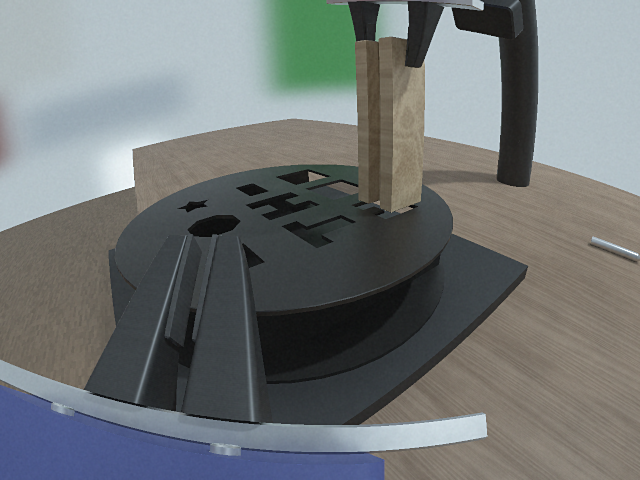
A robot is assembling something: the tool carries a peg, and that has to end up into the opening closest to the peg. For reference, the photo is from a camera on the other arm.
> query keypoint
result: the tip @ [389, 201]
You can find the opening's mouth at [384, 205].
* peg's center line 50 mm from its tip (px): [391, 139]
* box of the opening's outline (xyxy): [353, 196, 416, 217]
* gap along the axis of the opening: 3 mm
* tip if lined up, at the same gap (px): [385, 202]
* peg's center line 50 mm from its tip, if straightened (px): [390, 139]
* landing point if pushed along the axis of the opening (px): [389, 204]
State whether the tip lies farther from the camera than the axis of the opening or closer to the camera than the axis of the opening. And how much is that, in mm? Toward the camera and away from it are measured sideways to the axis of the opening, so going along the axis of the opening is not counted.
Can't tell exactly from this view: probably between 5 mm closer and 5 mm farther. A closer look or another angle would help.
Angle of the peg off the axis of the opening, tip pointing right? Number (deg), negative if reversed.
0
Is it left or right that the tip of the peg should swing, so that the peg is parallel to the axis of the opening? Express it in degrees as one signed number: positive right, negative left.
0
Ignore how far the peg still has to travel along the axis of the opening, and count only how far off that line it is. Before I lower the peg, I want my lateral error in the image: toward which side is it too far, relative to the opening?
The right.
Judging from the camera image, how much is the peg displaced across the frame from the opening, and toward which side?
4 mm toward the right
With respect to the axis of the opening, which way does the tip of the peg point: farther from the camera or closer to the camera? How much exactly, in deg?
0°
